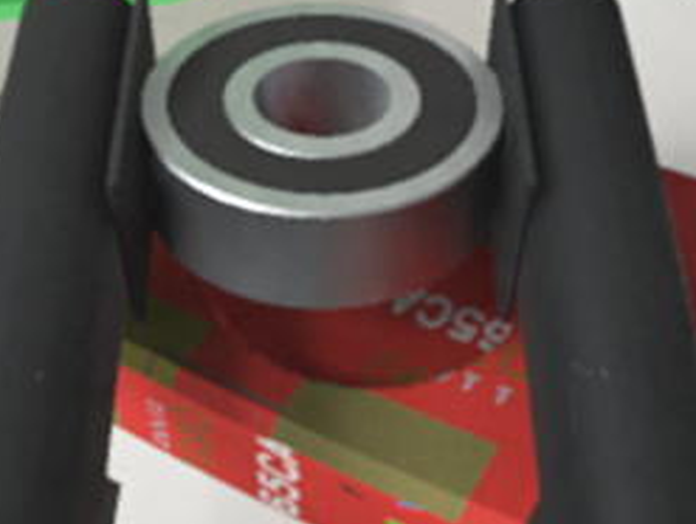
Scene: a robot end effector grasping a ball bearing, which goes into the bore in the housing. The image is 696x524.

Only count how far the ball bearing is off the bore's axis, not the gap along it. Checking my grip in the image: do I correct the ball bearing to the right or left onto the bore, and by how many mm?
Right, 5.3 mm
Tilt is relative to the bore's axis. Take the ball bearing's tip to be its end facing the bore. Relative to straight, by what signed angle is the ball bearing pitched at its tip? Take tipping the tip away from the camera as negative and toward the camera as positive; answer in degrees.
+8°
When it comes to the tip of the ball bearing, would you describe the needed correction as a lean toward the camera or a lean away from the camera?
Away
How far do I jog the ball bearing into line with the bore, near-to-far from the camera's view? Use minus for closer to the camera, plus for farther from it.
+2.0 mm
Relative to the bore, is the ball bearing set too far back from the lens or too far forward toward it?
Too far forward toward the lens, 2.0 mm.
